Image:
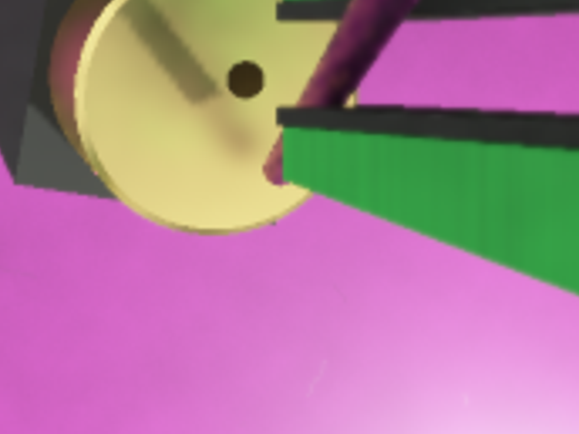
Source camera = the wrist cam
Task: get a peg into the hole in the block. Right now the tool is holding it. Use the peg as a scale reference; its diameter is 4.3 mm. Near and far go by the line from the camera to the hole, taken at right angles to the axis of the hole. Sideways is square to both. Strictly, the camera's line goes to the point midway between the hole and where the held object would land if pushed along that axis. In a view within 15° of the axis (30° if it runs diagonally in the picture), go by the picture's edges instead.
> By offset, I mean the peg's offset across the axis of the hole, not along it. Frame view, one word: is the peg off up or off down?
down
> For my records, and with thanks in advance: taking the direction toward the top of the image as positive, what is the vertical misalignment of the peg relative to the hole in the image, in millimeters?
-8.7 mm
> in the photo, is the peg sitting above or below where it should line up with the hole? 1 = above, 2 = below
2
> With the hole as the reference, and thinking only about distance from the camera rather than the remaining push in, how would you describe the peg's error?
Further from the camera than the target
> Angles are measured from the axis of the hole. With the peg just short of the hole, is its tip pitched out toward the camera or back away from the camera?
Back away from the camera
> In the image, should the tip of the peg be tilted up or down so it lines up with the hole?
up
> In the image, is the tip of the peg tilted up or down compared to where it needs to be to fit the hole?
down
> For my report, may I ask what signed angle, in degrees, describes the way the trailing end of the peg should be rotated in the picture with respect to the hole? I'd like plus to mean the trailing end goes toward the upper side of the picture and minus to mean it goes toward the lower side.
-16.8°
